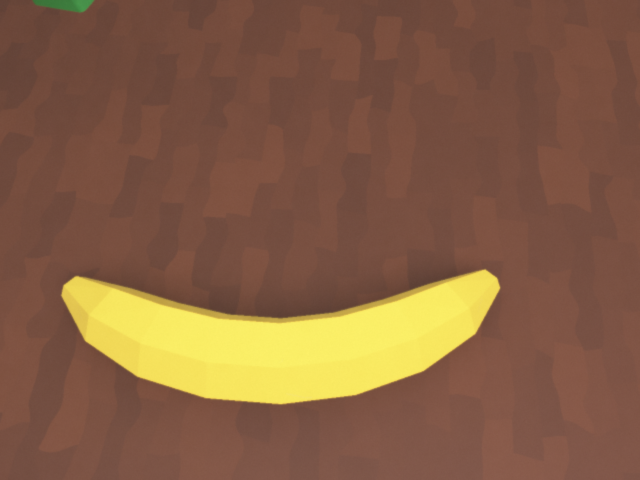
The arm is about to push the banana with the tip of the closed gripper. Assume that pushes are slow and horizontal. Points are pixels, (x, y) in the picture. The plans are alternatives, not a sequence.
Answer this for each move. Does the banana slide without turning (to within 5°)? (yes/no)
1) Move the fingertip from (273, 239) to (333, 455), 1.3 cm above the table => no
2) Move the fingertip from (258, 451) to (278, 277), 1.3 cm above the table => no
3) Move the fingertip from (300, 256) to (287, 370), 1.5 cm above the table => no
